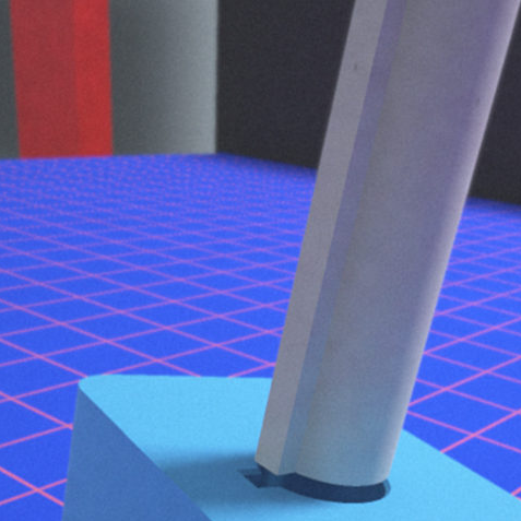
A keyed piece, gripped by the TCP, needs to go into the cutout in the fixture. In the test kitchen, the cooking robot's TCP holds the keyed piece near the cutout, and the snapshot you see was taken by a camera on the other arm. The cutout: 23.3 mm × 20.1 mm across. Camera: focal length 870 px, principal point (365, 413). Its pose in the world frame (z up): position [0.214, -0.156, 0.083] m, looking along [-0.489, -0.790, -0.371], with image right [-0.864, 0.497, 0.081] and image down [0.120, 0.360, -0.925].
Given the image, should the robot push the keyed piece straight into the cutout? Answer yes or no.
No. Tilt the keyed piece's tail end 3° away from the camera, pivoting on its leading end. Twist it 12° clockwise, as seen from its tail end. Then guide it straight in.
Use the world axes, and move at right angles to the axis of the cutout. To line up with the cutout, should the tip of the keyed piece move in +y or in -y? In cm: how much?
0.0 cm
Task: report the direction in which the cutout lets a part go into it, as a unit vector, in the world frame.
[0.16, 0.01, -0.99]
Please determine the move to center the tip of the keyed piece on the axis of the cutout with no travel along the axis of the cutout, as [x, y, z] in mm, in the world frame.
[0.0, 0.0, 0.0]
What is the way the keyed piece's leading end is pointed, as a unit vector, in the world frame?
[0.16, -0.04, -0.99]
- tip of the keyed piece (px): (328, 456)
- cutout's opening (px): (324, 474)
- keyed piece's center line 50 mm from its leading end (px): (410, 128)
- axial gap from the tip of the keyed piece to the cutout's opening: 0.3 cm
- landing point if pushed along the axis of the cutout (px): (324, 474)
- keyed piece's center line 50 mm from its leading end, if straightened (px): (398, 126)
